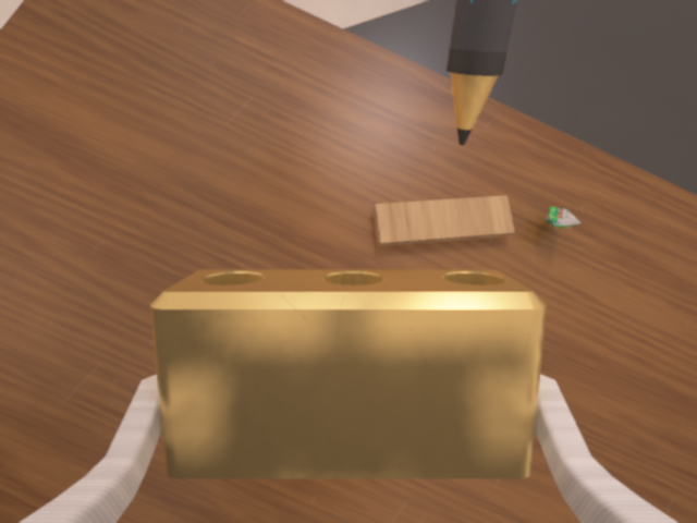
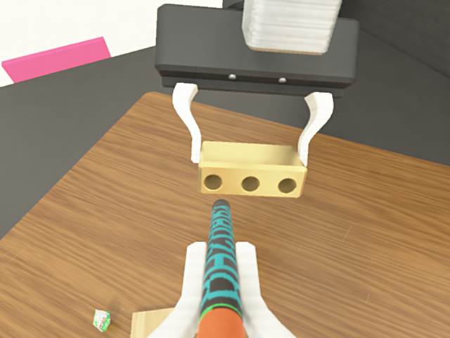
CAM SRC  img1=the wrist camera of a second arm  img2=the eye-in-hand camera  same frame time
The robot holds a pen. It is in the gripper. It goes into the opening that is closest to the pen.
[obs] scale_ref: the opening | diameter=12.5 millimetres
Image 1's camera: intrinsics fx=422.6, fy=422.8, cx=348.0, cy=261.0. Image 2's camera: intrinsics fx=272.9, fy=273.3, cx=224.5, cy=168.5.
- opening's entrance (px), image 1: (473, 277)
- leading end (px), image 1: (461, 144)
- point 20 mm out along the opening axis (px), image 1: (479, 180)
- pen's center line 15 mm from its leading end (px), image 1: (476, 57)
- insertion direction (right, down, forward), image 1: [0.00, 0.98, 0.18]
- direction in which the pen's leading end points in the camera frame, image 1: [-0.04, 0.86, 0.51]
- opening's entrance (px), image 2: (213, 182)
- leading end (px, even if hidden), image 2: (221, 201)
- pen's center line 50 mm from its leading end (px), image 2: (221, 234)
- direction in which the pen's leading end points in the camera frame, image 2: [-0.01, -0.15, 0.99]
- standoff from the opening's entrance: 26.7 mm
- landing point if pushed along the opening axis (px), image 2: (220, 178)
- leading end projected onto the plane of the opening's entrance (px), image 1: (455, 282)

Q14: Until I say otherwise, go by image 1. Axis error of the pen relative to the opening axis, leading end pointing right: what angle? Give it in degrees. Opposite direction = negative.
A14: -7

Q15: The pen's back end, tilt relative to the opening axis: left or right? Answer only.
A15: right

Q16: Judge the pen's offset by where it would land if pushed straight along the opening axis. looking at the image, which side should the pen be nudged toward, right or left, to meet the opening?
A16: right

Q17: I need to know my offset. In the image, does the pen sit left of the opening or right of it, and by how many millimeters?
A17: Left of it, 3.6 mm

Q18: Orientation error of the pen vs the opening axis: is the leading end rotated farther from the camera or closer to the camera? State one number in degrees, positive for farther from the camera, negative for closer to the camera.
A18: 19

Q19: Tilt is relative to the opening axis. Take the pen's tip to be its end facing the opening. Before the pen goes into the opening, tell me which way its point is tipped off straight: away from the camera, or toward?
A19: Away

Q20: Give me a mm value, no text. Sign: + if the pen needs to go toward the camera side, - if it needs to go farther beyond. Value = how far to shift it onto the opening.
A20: -5.1

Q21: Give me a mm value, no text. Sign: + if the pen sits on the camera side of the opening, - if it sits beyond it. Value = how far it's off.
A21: 5.1

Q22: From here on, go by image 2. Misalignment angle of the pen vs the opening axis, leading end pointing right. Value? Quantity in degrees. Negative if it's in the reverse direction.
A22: 1
